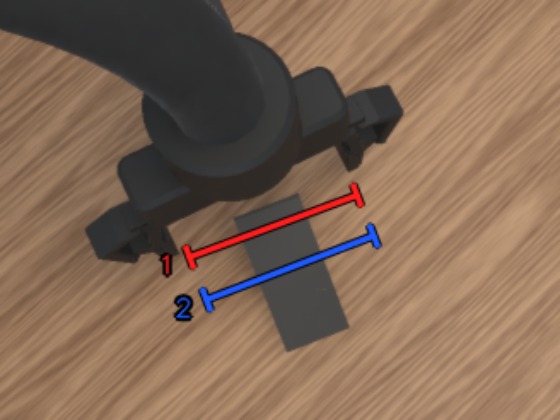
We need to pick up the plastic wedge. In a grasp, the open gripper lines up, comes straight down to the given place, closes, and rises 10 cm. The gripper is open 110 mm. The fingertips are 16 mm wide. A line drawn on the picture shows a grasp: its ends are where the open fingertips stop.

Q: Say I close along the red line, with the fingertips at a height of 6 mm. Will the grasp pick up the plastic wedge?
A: Yes
